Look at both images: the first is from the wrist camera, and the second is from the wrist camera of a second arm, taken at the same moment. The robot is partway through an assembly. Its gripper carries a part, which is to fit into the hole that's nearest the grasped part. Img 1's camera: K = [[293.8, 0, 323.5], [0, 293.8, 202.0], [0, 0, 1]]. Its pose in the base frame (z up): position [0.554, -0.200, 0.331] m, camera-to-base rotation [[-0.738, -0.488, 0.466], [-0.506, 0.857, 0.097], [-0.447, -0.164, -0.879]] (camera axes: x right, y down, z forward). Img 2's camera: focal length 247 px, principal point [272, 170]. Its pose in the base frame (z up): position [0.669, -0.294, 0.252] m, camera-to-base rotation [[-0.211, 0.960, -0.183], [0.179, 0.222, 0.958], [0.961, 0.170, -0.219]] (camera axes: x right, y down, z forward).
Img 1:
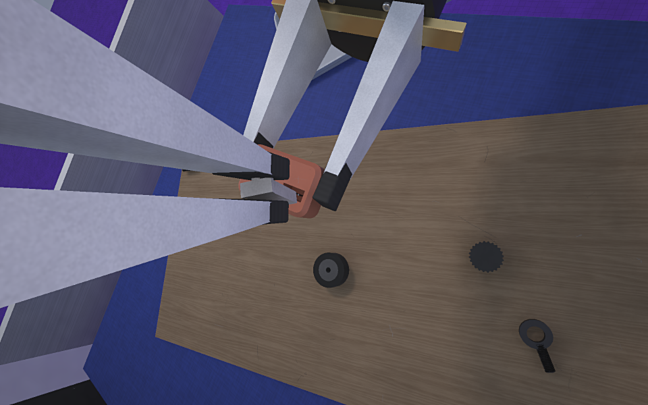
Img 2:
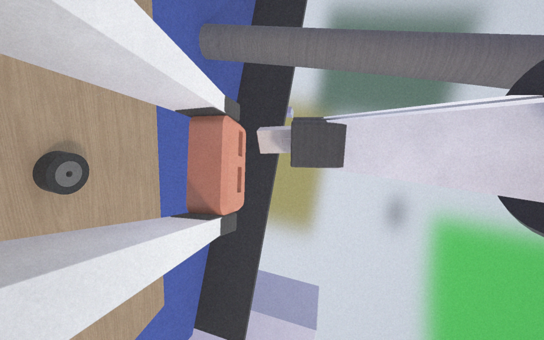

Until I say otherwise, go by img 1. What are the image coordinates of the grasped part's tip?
[285, 199]
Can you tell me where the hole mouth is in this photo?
[292, 192]
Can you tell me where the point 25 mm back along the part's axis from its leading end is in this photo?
[259, 188]
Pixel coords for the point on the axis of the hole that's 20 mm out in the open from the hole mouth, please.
[272, 187]
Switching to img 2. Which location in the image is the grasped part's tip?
[259, 140]
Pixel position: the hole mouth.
[240, 143]
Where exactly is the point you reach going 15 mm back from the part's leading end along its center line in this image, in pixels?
[288, 139]
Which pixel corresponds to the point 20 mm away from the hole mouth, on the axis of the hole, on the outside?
[280, 143]
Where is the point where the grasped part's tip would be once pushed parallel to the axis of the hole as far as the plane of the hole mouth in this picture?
[243, 140]
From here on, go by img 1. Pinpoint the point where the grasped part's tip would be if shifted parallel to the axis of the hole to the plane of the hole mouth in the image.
[292, 201]
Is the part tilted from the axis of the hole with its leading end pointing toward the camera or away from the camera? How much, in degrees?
away, 1°
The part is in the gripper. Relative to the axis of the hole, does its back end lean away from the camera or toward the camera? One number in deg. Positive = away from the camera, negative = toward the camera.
-1
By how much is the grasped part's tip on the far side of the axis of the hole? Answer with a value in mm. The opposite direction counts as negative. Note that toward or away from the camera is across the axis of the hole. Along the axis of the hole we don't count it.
-1.6
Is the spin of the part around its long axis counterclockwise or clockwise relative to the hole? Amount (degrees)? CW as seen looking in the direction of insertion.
counterclockwise, 31°
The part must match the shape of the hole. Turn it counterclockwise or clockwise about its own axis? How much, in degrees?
clockwise, 31°
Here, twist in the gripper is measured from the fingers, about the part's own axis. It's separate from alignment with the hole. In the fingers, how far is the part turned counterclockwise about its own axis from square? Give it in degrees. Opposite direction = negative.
11
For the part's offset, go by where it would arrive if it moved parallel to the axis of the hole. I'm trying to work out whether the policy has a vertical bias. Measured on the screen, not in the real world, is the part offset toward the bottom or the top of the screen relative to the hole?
Bottom
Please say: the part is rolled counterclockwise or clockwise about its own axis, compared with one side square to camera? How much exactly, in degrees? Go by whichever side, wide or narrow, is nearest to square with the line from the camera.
counterclockwise, 31°
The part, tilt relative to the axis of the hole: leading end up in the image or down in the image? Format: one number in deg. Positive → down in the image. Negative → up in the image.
5
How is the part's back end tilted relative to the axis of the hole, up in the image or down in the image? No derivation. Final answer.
up
